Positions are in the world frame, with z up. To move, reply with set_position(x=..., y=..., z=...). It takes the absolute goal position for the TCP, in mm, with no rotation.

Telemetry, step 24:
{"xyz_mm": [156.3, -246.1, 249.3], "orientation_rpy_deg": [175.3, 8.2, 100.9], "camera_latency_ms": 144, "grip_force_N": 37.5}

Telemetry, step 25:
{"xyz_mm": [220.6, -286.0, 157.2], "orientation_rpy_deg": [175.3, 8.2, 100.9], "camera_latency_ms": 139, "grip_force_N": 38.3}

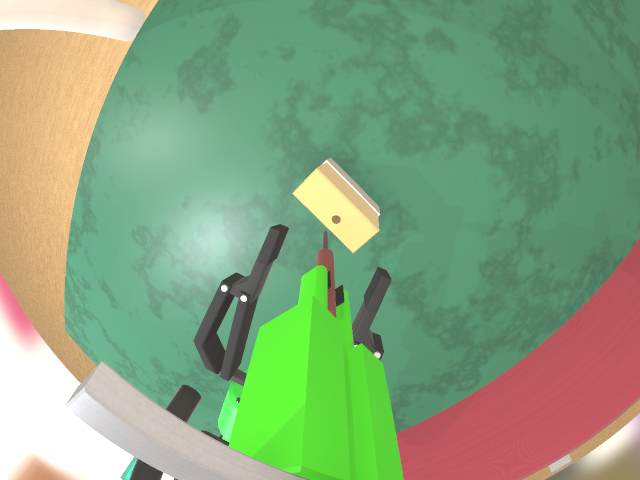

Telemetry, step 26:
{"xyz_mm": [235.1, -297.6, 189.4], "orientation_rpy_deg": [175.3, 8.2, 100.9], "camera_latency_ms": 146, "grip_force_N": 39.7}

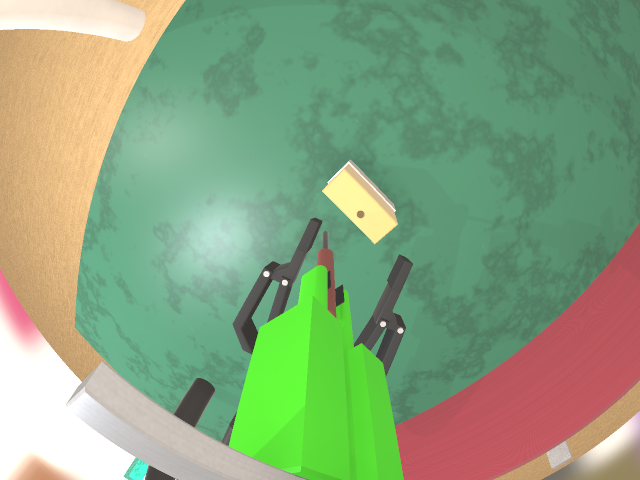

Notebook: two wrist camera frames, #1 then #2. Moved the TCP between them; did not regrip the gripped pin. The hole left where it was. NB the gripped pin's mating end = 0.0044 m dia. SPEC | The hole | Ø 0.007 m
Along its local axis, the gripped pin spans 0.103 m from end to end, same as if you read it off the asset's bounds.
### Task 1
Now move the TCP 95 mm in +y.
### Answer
set_position(x=235.1, y=-202.6, z=189.4)
